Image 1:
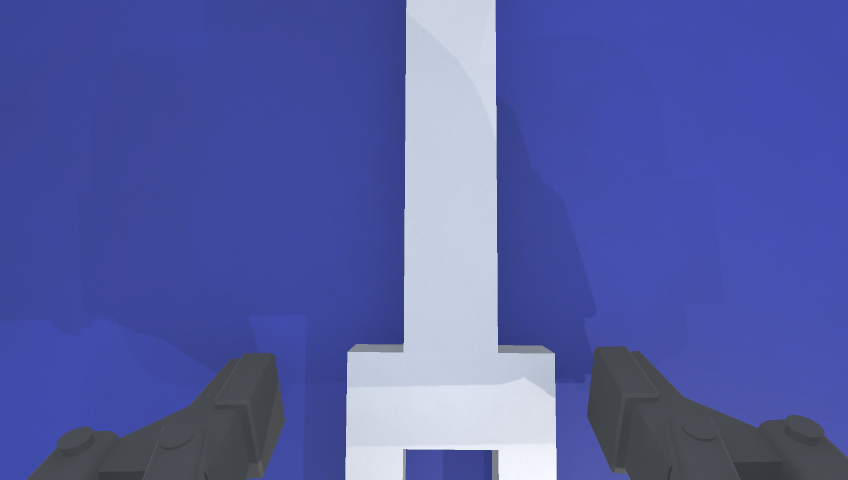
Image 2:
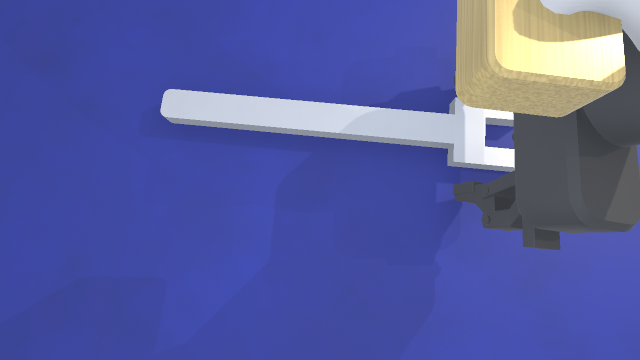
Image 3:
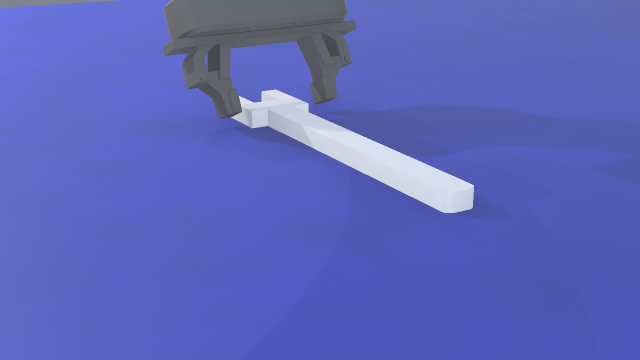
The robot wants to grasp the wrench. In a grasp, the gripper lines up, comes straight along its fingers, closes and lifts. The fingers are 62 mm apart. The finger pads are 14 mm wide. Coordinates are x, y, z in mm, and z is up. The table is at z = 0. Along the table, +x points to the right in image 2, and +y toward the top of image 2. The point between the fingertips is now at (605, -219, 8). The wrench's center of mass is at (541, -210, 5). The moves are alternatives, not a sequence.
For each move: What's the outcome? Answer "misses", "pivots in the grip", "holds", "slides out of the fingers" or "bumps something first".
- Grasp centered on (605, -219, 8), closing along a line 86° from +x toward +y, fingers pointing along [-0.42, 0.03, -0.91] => pivots in the grip
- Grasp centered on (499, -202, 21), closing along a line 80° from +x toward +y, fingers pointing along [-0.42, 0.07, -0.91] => misses
